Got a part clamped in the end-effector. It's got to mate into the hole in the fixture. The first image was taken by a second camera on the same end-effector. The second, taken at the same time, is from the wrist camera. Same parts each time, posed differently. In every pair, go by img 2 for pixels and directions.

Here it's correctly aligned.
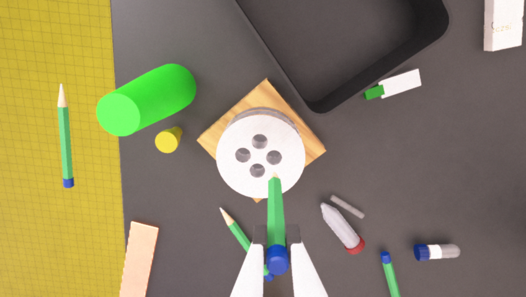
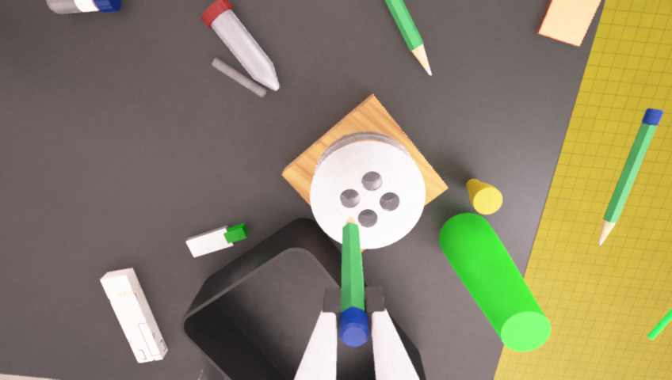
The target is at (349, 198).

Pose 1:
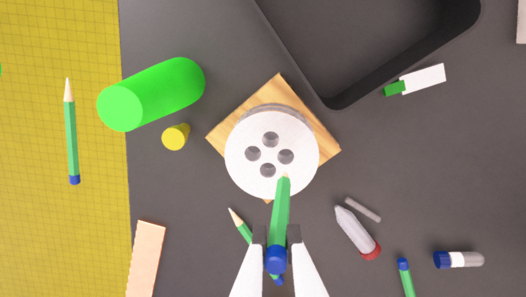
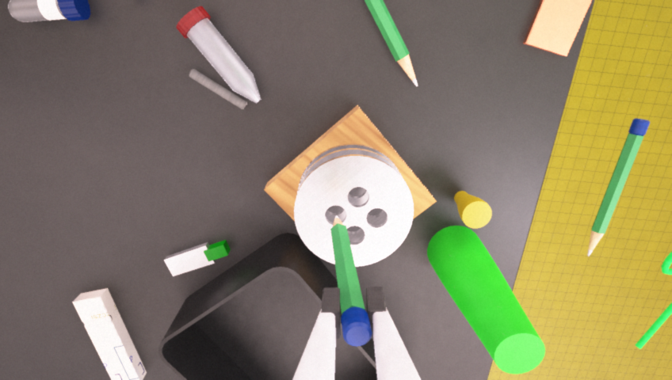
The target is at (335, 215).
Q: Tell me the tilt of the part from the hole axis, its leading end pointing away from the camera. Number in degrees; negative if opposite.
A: 0.2

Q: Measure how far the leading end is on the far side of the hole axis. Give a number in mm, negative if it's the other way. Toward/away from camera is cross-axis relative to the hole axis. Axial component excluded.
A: -5.1

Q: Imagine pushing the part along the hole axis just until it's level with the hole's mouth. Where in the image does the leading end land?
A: (336, 207)

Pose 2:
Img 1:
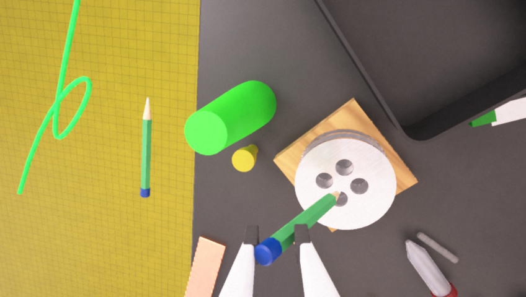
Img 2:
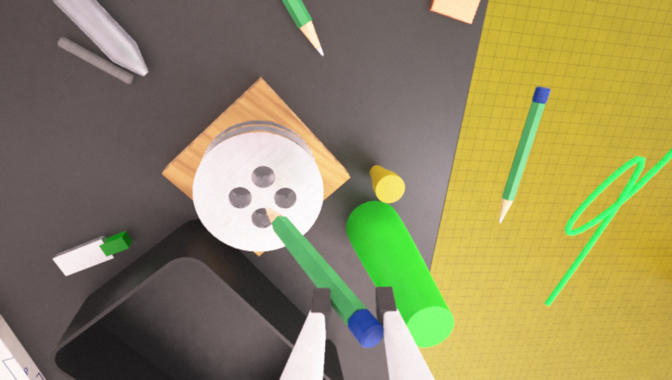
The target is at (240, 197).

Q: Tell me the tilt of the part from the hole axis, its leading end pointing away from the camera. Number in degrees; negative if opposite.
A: -2.7

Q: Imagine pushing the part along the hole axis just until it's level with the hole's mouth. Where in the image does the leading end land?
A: (265, 196)

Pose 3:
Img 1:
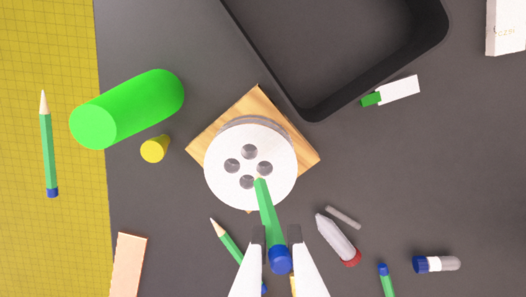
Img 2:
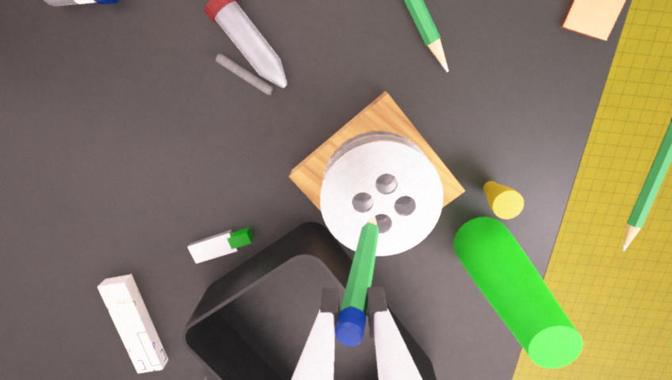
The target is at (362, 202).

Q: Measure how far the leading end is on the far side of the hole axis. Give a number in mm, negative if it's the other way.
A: 3.7

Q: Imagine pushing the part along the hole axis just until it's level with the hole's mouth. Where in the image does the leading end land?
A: (372, 206)

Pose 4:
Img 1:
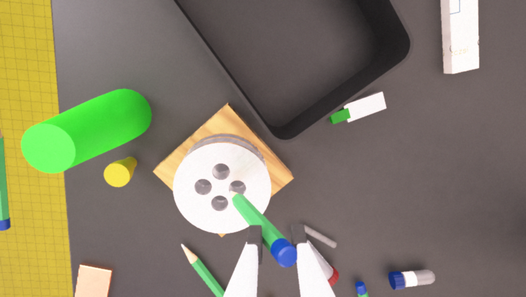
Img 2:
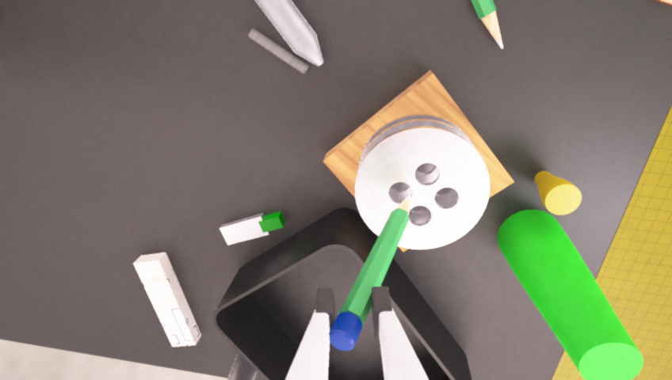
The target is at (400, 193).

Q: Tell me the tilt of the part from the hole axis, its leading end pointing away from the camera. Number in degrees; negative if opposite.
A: -3.8

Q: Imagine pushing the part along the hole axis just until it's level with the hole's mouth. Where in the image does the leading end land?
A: (409, 192)

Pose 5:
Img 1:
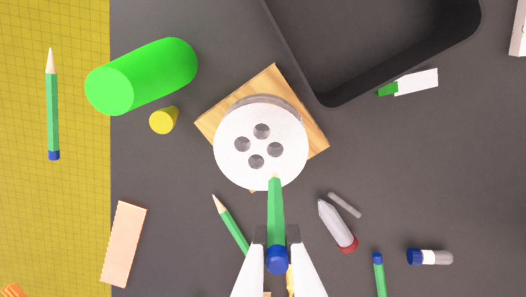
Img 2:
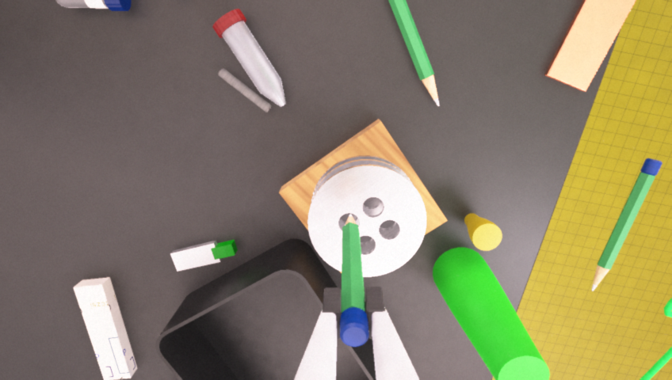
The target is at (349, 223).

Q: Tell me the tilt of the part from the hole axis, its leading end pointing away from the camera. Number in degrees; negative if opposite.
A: -3.2

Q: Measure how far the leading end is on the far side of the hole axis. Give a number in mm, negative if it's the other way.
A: -10.6

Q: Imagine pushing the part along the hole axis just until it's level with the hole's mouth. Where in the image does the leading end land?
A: (349, 206)
